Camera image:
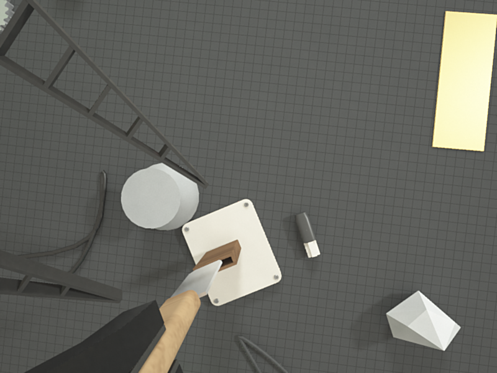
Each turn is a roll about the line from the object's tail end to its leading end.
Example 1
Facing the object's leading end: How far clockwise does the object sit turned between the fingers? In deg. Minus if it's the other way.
+3
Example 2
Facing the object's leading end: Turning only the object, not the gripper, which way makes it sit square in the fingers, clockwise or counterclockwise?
counterclockwise
